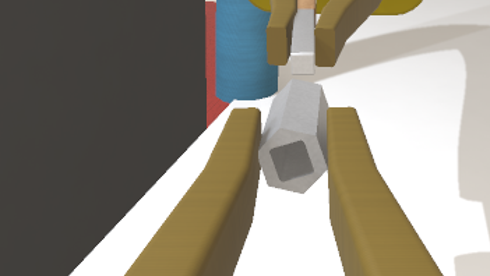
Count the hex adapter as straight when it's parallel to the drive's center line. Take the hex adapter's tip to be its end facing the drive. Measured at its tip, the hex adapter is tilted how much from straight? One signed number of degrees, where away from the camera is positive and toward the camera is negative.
+6°
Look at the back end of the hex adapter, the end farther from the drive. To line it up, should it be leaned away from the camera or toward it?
Away
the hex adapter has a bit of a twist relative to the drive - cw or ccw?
ccw
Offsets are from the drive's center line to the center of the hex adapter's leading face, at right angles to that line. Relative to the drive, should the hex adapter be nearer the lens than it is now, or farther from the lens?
Nearer
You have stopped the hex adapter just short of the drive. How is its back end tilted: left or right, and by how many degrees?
Left, 3°
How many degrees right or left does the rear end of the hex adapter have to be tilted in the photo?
3° right.
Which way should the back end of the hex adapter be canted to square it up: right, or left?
It should be canted right.
